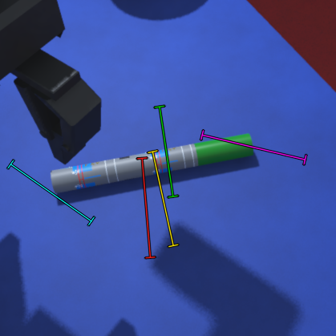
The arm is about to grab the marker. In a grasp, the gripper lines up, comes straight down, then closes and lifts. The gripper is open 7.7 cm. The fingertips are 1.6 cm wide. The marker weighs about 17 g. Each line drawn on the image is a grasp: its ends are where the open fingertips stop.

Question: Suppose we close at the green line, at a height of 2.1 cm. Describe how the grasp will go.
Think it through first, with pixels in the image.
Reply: Open fingertips: (159, 106) and (173, 196)
Way in: clear.
Between the pads: nothing. They close 0.5 cm short of it.
Answer: The fingers miss it, and close on air.
